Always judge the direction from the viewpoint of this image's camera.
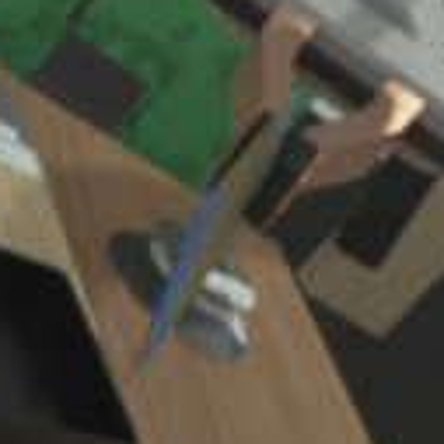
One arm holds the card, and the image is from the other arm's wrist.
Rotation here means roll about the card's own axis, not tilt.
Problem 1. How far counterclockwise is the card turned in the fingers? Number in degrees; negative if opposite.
11.7

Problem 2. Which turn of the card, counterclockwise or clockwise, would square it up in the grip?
Clockwise
